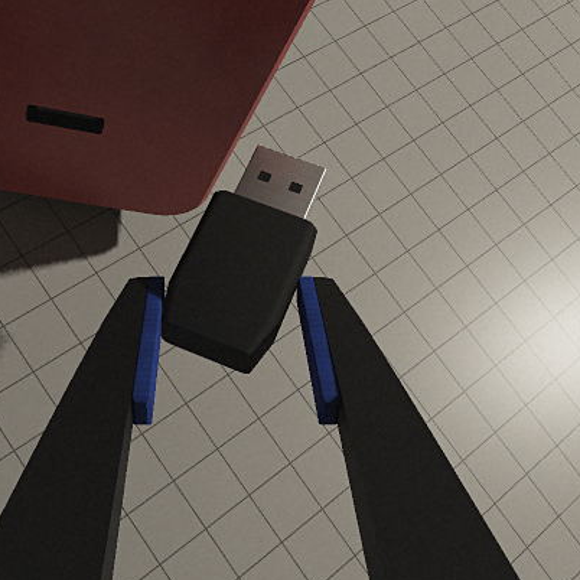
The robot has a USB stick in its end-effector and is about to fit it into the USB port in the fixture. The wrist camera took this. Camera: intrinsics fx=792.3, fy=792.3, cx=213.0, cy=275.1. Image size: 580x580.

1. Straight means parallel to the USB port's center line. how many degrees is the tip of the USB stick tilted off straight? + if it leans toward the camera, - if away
-5°
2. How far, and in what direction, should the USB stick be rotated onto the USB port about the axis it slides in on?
14 degrees clockwise
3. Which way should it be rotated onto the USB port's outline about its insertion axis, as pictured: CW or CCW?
CW
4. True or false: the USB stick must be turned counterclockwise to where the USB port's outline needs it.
False
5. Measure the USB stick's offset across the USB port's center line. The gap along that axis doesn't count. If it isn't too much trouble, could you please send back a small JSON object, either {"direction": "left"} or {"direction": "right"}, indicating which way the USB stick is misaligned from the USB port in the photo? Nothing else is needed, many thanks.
{"direction": "right"}
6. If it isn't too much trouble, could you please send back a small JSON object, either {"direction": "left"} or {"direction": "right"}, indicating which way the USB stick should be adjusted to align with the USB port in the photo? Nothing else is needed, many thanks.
{"direction": "left"}
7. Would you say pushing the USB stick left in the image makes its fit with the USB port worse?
No
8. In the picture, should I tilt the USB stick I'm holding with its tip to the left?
Yes
